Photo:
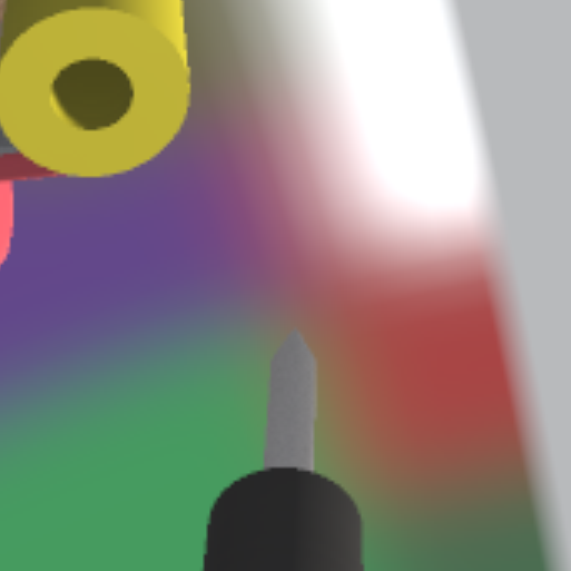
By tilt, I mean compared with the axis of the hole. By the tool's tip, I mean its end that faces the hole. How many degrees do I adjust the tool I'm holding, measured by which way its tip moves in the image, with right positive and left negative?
-7°

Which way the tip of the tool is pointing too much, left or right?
It points too much to the right.

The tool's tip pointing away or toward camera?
away

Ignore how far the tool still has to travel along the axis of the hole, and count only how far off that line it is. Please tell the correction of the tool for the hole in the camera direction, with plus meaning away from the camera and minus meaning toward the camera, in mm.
-26 mm

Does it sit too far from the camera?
Yes.

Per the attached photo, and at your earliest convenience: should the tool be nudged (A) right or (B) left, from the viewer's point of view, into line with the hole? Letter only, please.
B

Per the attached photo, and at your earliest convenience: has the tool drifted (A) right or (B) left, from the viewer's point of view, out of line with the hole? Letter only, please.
A
